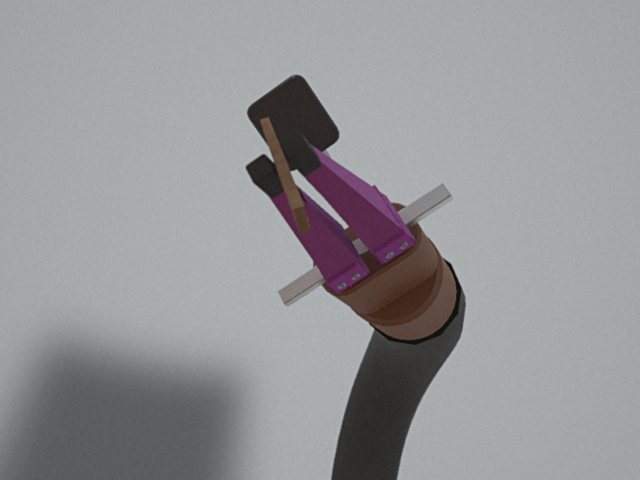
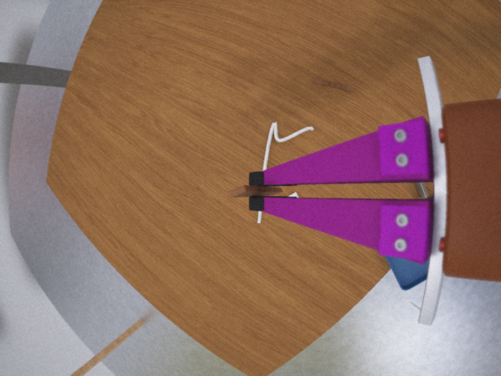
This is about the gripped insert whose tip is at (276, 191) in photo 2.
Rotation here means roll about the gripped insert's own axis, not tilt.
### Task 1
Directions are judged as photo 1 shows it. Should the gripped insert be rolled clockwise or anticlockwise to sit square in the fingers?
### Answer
Anticlockwise

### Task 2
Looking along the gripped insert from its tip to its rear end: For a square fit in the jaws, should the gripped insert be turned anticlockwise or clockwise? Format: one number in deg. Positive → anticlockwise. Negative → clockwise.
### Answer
19.3

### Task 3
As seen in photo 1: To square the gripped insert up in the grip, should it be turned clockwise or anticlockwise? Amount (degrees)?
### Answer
Anticlockwise, 19.3°

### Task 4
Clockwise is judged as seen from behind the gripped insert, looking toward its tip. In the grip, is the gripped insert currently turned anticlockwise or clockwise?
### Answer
Anticlockwise
